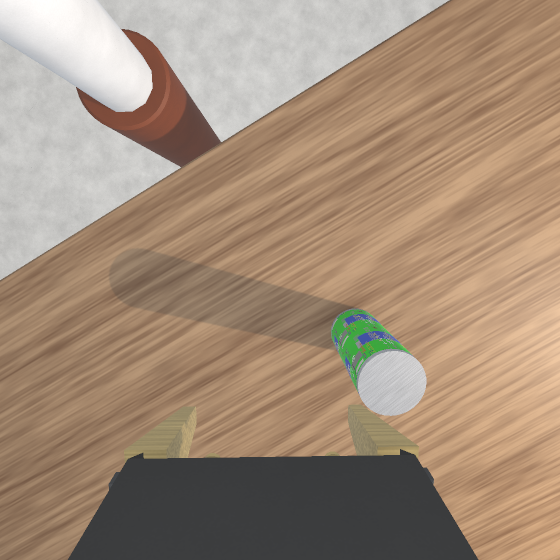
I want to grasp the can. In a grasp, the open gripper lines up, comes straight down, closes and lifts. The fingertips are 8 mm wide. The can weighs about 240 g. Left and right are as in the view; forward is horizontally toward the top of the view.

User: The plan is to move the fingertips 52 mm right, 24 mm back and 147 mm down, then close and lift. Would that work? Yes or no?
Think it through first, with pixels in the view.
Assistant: Open fingertips: [297, 346] and [374, 346]
Their height above the table: 112 mm
Way in: a finger hits the can at [387, 352].
Answer: No
